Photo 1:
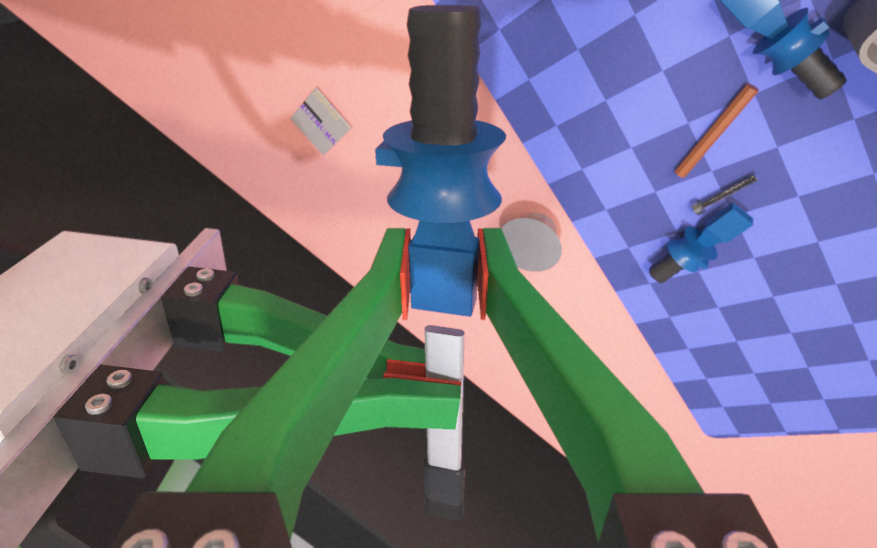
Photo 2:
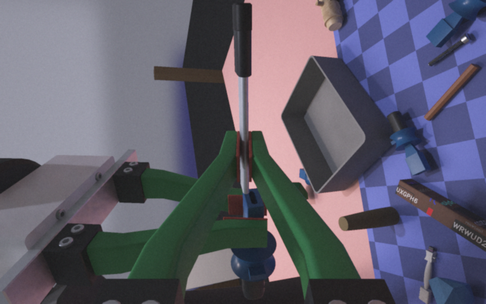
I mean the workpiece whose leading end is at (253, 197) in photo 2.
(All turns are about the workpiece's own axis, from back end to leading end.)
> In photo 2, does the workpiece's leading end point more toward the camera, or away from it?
toward

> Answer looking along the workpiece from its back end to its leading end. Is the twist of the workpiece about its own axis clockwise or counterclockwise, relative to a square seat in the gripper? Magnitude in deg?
clockwise, 13°

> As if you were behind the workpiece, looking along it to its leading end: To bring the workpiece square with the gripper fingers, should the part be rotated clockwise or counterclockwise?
counterclockwise

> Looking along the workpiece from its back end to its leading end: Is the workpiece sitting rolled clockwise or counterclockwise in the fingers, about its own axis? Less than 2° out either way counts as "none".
clockwise
